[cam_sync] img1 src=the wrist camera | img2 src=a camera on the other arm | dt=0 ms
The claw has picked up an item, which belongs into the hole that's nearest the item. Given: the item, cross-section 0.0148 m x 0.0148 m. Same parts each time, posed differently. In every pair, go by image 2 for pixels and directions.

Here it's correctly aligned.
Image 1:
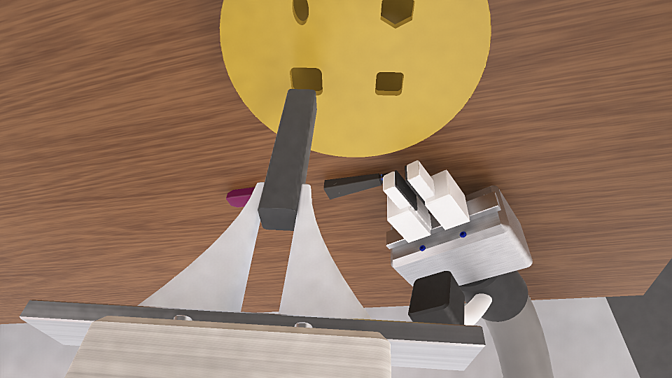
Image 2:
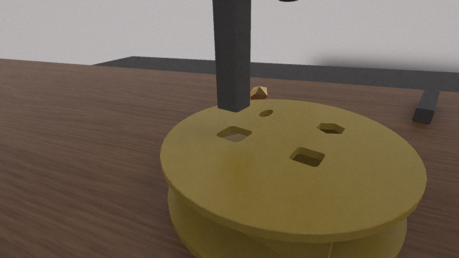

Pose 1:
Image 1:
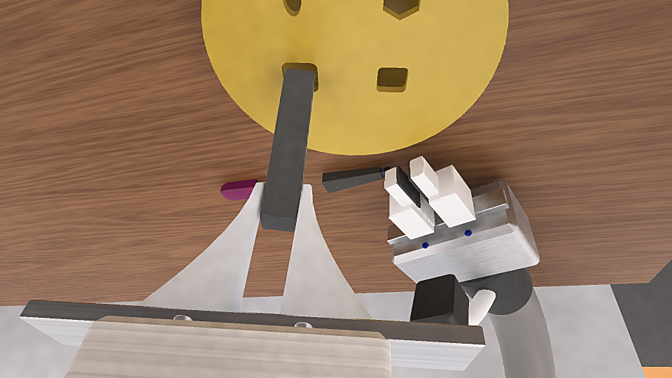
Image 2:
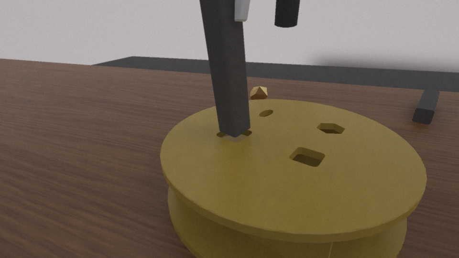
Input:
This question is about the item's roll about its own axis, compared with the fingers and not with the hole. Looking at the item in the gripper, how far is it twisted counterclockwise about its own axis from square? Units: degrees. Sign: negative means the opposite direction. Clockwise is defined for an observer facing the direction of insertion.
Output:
-8

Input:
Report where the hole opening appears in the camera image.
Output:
[234, 133]

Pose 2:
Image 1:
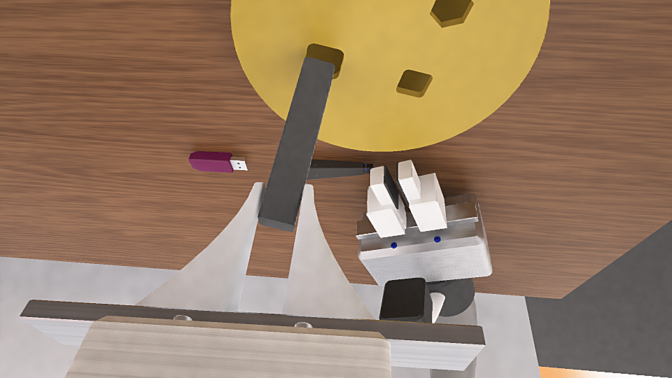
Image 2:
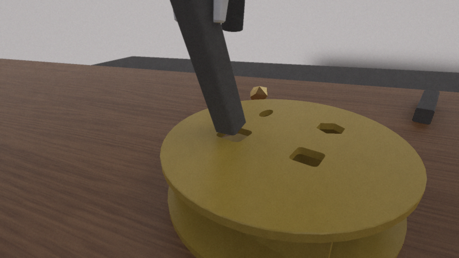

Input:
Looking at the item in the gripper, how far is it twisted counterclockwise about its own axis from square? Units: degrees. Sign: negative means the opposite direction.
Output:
-10

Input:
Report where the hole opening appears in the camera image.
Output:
[234, 133]

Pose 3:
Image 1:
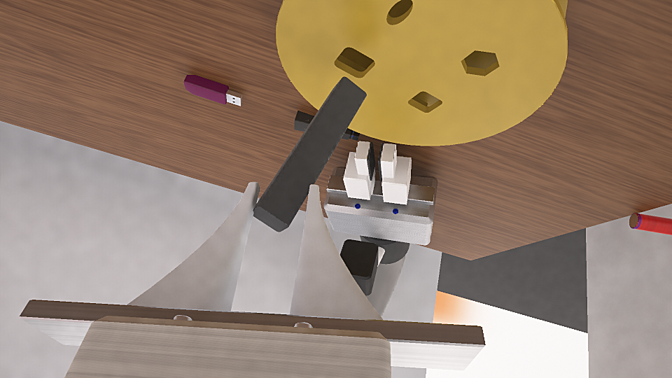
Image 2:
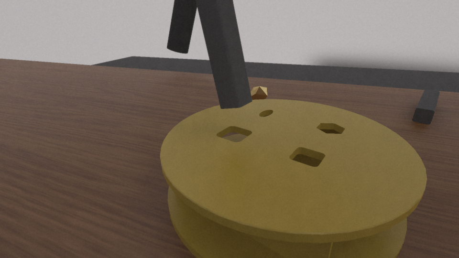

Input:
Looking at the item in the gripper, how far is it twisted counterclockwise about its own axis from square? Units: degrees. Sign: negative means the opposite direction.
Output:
-29

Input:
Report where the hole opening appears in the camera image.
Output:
[234, 133]

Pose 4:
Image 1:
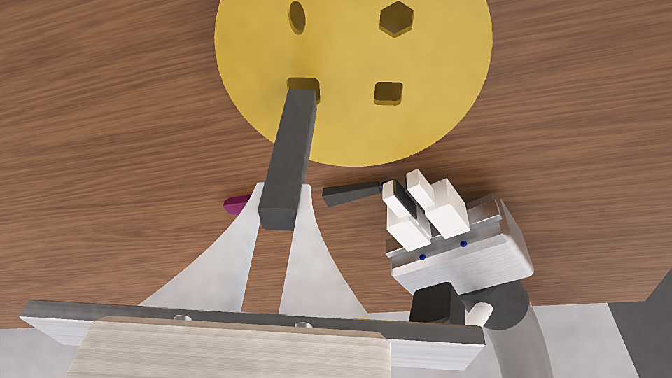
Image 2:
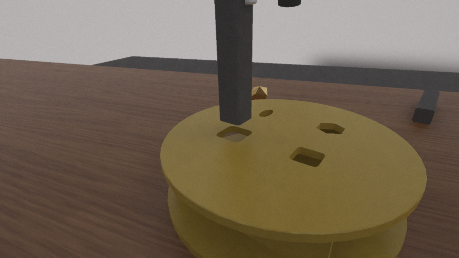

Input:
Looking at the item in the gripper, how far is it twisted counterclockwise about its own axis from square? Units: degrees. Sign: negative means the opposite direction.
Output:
0

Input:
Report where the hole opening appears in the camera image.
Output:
[234, 133]

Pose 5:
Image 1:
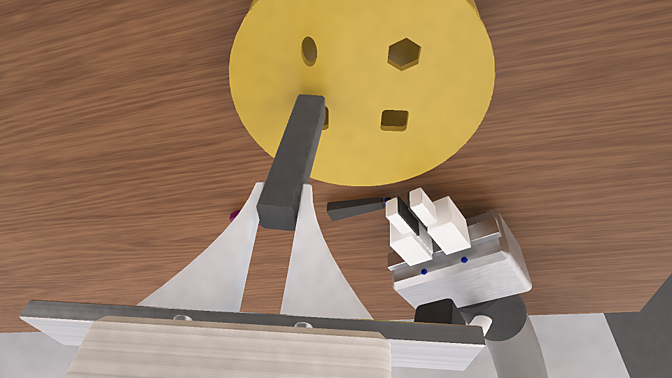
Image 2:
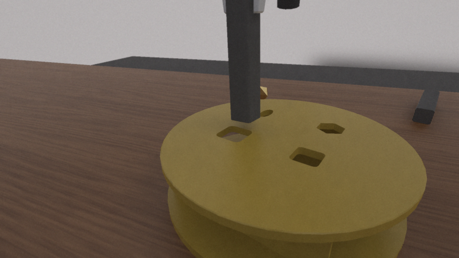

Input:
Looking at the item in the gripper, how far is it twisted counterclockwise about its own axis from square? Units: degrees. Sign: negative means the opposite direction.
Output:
0

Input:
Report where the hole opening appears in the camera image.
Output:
[234, 133]
